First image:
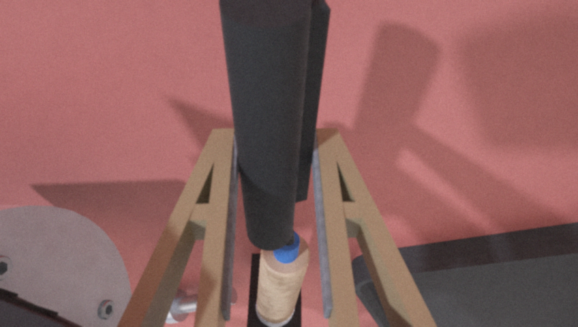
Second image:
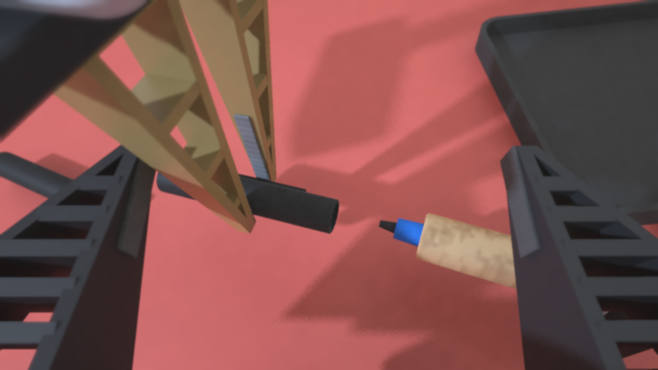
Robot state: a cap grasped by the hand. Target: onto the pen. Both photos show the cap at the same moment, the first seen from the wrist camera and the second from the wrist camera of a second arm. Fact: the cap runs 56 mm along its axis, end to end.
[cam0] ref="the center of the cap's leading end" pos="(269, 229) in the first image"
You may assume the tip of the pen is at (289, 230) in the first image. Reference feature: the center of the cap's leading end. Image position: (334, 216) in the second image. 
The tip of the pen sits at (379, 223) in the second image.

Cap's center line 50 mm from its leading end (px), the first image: (266, 41)
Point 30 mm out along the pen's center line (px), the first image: (303, 159)
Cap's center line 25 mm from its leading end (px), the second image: (255, 197)
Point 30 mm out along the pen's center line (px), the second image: (289, 197)
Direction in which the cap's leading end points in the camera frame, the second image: [0.96, 0.22, -0.19]
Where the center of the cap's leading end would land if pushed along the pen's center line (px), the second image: (375, 228)
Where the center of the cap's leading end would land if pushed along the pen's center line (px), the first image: (267, 253)
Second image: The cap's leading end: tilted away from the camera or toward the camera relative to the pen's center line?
Away
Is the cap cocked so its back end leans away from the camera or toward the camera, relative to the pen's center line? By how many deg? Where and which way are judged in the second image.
Toward, 2°
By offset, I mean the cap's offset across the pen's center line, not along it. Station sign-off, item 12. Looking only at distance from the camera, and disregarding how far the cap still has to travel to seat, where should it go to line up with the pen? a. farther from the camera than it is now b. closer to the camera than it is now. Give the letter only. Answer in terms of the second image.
a
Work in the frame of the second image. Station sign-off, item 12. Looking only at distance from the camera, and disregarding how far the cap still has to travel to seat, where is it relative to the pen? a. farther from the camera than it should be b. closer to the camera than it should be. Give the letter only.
b
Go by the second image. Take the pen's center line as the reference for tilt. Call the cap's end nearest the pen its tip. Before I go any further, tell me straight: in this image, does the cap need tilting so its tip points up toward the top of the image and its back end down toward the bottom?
No
